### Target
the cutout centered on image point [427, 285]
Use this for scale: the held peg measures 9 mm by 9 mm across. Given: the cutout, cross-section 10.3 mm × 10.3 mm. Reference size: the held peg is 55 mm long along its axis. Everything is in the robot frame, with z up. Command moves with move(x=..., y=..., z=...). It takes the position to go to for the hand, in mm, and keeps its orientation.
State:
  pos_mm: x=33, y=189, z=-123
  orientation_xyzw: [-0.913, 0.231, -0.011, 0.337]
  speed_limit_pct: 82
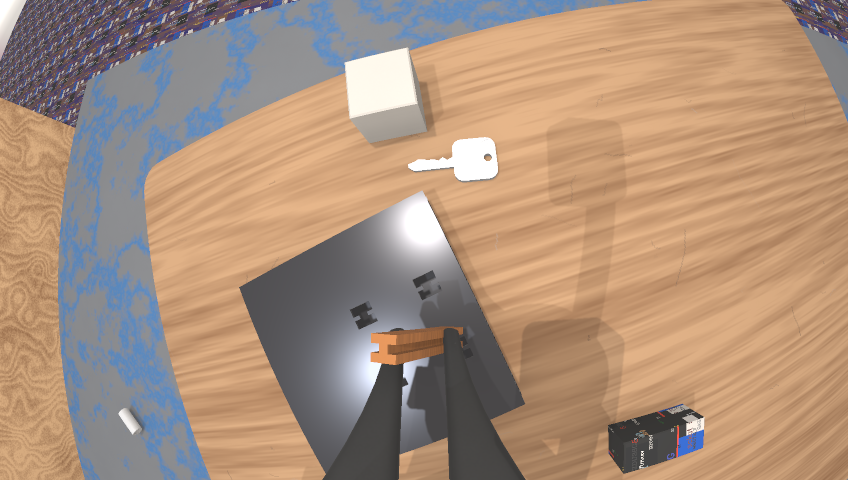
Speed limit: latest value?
82%

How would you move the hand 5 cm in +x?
move(x=83, y=189, z=-123)
